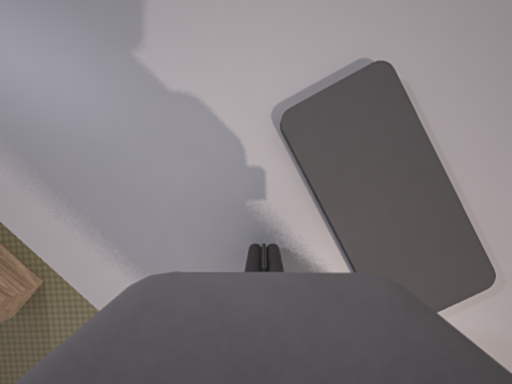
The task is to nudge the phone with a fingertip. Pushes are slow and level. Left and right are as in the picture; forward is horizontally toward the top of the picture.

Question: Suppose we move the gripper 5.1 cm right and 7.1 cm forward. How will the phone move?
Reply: It slides, and turns clockwise by about 30° (seen from above).

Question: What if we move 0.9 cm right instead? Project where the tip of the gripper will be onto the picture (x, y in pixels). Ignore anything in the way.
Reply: (279, 258)

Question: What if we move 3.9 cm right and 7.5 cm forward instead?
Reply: (333, 131)

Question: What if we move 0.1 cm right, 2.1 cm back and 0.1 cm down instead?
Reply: (265, 292)
